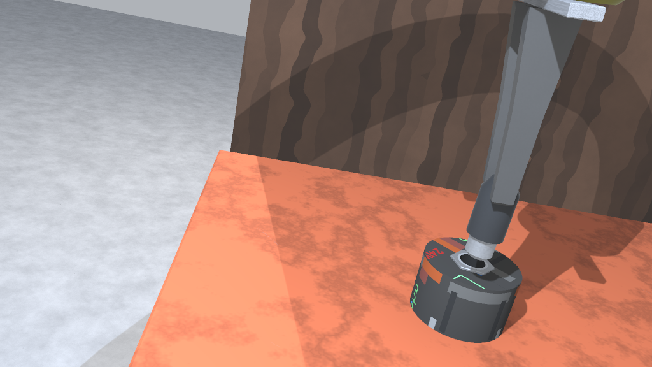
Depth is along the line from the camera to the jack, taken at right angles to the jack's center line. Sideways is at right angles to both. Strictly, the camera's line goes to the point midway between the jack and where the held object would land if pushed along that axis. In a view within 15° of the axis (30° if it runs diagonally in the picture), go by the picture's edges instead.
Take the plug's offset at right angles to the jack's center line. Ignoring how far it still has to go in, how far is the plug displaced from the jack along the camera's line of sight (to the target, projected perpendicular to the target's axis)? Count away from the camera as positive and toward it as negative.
-31.2 mm
